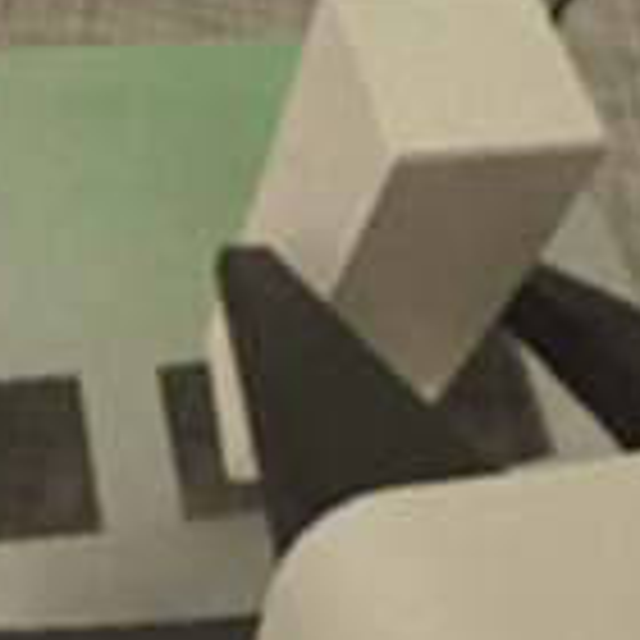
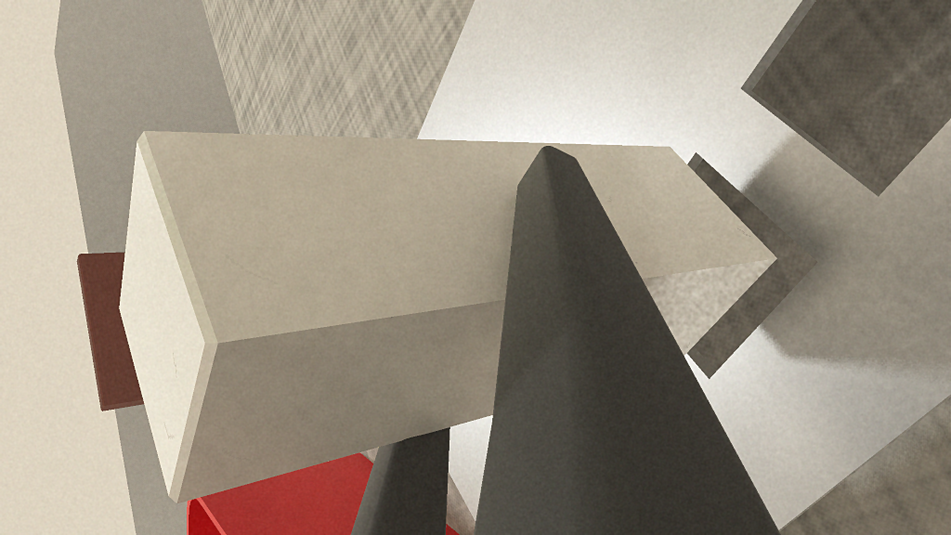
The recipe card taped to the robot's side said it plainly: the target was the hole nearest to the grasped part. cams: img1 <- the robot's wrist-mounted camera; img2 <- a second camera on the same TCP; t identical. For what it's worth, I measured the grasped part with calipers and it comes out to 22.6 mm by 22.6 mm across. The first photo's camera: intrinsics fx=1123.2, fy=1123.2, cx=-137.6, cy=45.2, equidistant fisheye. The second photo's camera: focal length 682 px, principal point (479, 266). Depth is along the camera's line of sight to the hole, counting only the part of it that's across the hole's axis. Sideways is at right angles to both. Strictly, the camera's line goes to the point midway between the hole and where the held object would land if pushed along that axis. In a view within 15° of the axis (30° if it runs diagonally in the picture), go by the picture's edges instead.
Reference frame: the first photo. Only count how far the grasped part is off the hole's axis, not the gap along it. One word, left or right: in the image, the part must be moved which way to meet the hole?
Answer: left
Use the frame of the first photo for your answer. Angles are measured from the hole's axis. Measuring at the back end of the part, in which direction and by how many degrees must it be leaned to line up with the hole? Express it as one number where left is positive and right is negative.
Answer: -2°
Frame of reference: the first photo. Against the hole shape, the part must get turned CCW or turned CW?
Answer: CCW
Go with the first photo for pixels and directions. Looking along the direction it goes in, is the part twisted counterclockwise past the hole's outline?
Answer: No.
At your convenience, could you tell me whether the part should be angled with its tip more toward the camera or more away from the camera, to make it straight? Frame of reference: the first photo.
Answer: Toward
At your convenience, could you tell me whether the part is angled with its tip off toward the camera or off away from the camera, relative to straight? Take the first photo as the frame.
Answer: Away
